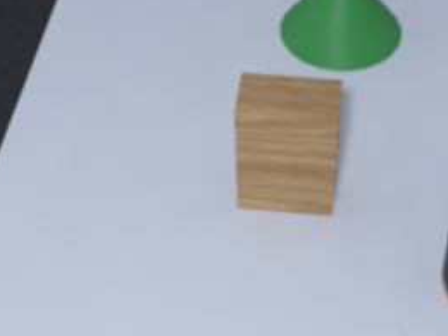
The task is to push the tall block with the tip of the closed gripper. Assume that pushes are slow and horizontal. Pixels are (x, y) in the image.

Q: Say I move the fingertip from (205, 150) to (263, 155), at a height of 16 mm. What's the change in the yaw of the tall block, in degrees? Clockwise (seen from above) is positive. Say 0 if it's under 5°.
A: 23
